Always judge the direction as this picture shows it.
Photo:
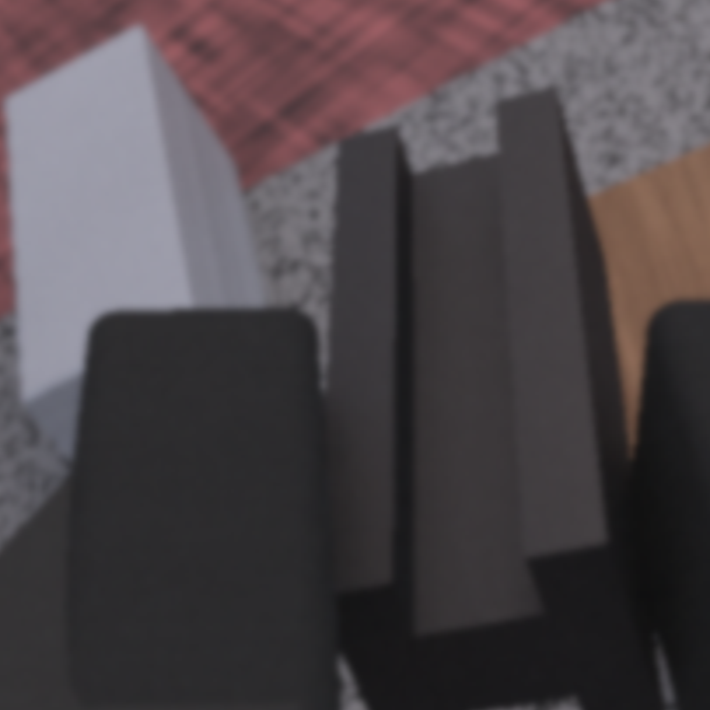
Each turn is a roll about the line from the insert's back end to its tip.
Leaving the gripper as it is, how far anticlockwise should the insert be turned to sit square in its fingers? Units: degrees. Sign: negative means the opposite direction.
-18
